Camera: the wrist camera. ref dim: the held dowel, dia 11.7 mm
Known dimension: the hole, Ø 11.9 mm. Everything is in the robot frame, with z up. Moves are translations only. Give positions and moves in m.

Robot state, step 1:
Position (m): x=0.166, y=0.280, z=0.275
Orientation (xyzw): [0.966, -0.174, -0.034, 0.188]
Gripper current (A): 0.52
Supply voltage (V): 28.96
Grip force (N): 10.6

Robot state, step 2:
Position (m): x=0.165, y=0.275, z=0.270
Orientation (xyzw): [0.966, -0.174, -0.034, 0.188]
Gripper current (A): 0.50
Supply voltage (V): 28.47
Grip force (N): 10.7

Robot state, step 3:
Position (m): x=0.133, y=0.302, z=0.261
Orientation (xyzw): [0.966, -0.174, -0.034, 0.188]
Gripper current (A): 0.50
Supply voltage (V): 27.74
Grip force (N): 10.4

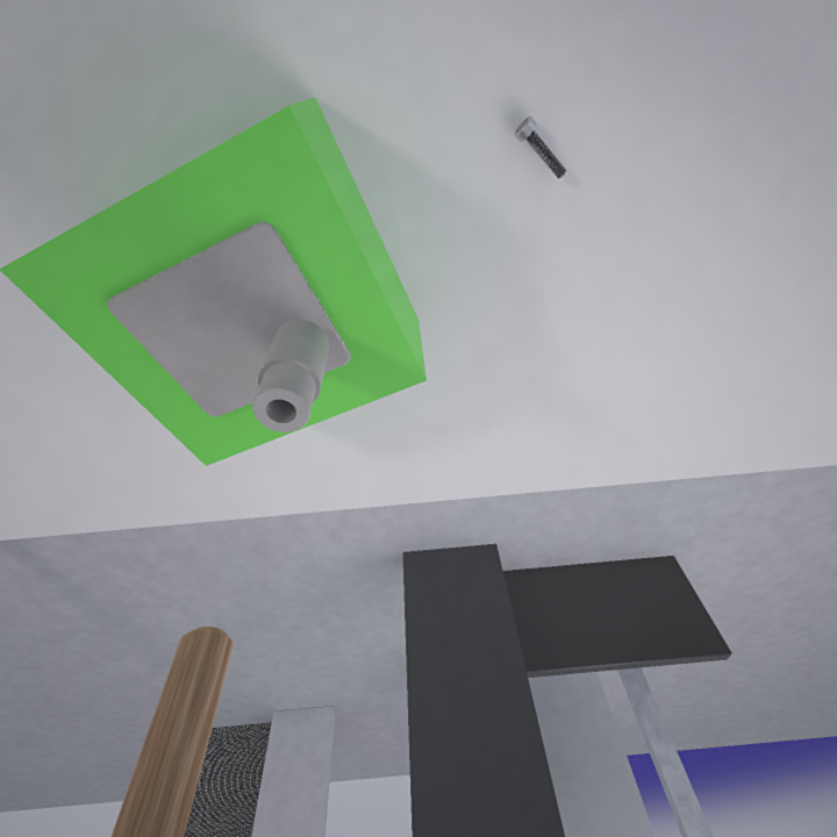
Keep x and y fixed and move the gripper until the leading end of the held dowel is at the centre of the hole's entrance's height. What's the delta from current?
x=0.000, y=0.000, z=-0.088
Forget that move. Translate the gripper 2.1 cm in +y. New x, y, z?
x=0.133, y=0.323, z=0.261
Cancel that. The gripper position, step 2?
x=0.165, y=0.275, z=0.270
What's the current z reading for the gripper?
0.261 m
